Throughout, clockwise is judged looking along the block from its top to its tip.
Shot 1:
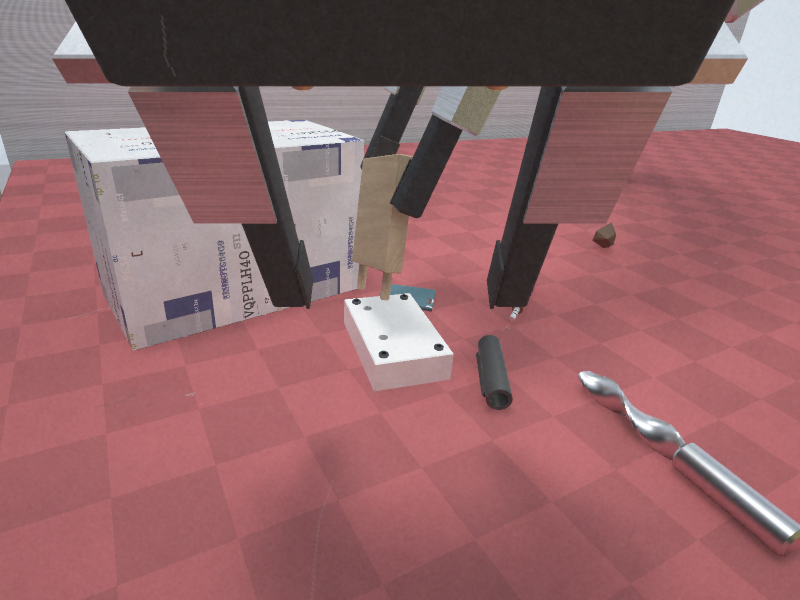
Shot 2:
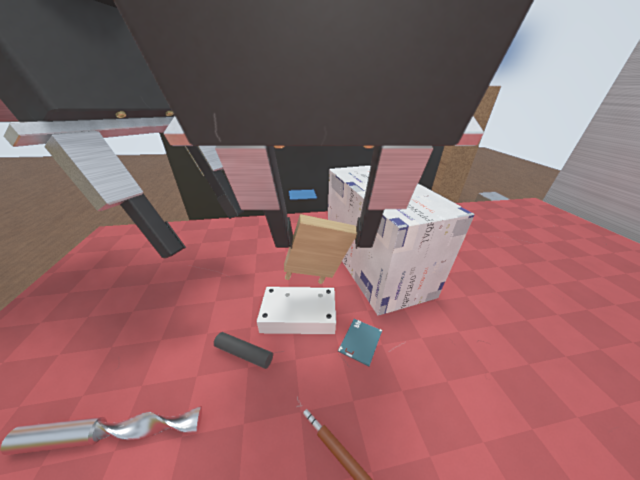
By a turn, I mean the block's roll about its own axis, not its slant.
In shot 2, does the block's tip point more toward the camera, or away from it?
away

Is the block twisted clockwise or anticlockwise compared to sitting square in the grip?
anticlockwise

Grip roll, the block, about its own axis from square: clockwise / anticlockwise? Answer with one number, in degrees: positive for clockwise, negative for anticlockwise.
-5
